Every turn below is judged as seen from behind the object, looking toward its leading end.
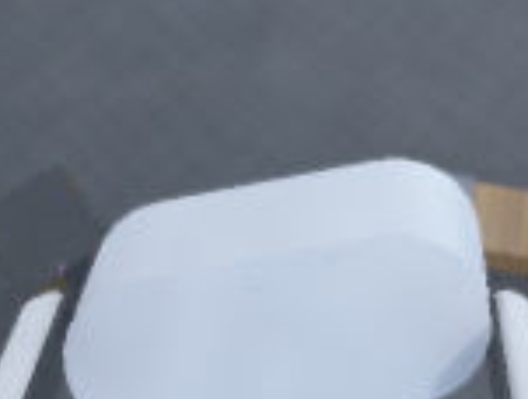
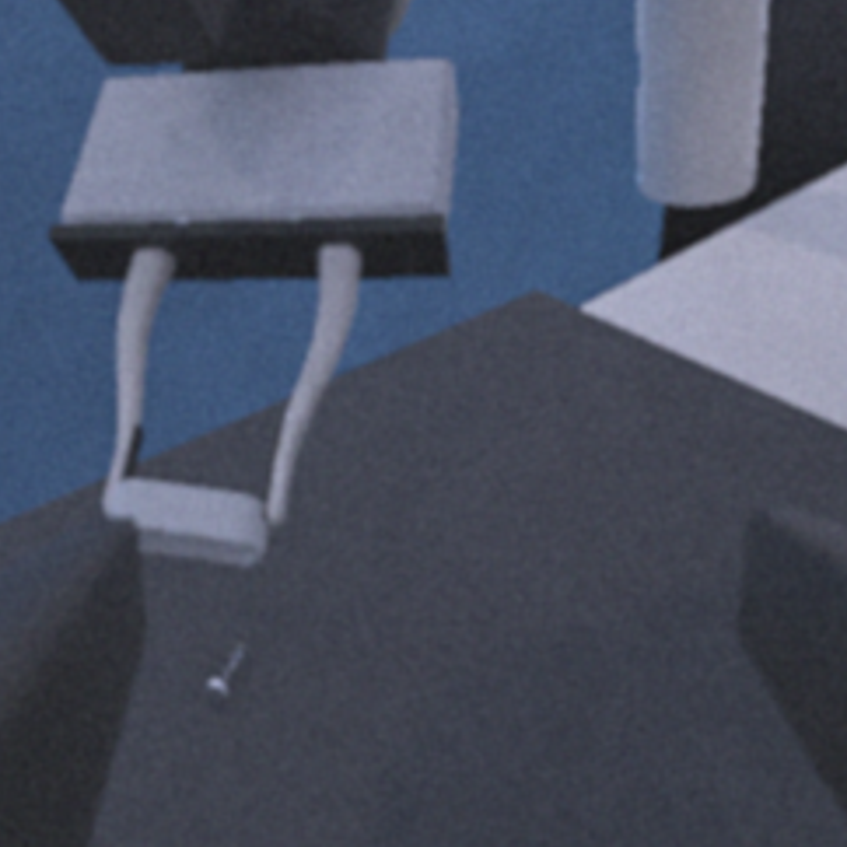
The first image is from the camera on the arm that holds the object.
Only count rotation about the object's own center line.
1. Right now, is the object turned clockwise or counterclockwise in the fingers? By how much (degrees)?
counterclockwise, 13°
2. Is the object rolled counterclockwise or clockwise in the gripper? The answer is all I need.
counterclockwise
